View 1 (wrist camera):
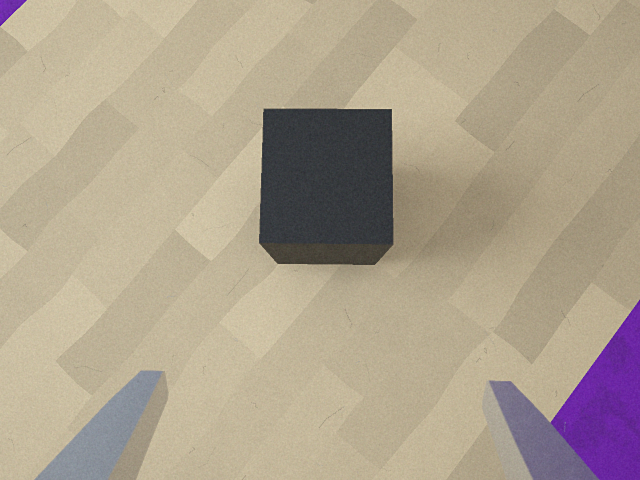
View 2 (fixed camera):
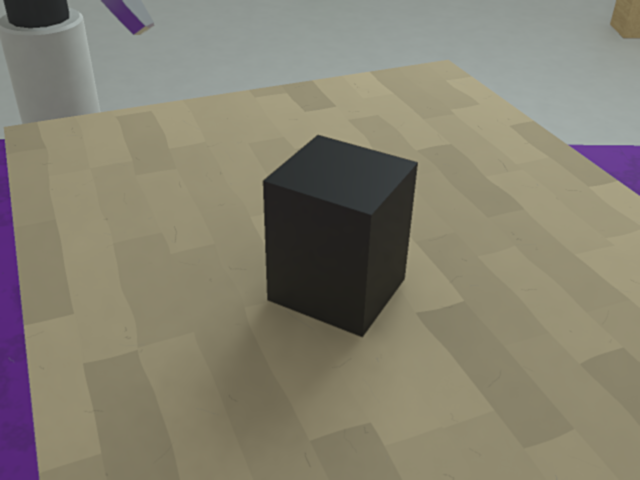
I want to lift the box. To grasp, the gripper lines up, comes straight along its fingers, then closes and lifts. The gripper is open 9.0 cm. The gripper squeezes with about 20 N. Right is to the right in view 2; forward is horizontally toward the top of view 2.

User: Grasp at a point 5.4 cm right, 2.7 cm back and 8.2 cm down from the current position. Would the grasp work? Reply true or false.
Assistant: true
